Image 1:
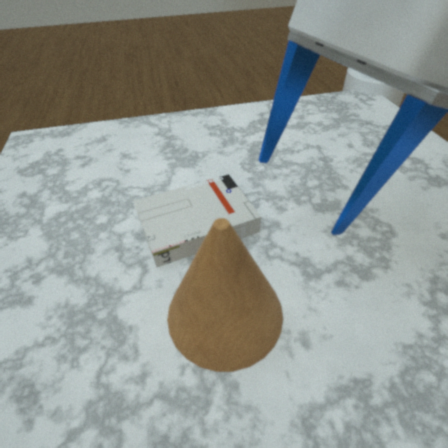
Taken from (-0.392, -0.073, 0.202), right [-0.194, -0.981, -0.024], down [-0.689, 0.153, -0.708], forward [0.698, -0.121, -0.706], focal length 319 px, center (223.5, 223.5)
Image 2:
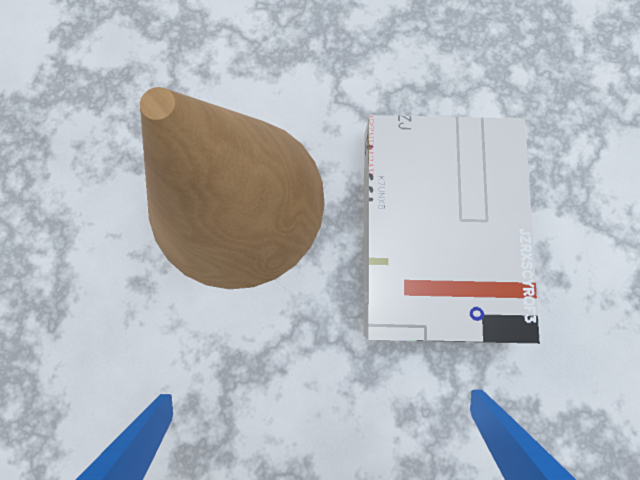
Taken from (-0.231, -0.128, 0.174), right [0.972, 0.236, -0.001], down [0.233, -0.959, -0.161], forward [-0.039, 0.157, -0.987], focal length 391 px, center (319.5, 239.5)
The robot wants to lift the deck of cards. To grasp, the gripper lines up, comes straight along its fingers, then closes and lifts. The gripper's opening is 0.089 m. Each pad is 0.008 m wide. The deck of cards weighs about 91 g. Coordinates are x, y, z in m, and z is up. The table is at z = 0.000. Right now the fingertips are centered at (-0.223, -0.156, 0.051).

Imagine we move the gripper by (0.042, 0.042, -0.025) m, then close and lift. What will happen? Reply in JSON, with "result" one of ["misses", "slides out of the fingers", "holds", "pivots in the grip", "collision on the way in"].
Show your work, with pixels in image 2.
Open fingertips: (336, 300) and (574, 297)
Their height above the table: 0.026 m
Way in: clear.
Between the pads: nothing. They close 0.007 m short of it.
Answer: {"result": "misses"}

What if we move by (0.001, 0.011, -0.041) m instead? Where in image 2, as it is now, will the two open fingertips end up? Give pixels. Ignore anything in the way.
(219, 351) and (438, 349)

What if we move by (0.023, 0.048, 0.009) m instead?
(284, 263) and (587, 259)

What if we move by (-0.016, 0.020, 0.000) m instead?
(143, 323) and (431, 319)

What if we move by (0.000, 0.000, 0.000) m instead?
(174, 404) and (472, 400)

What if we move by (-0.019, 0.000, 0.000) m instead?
(110, 388) and (406, 384)

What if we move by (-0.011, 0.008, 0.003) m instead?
(141, 370) and (443, 366)

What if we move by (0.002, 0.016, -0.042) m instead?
(227, 338) and (443, 335)

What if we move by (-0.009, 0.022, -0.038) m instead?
(201, 317) and (422, 315)
